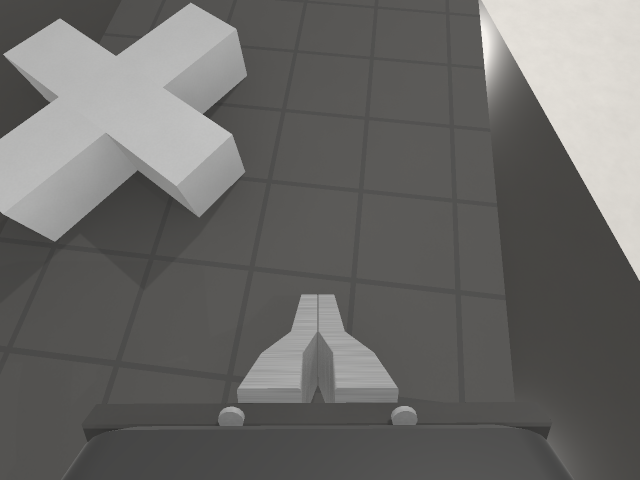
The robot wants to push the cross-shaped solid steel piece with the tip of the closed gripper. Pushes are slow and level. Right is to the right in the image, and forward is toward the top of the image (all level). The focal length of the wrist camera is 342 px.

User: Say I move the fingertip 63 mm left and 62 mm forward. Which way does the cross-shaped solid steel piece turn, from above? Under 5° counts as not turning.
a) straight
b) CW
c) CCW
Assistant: a
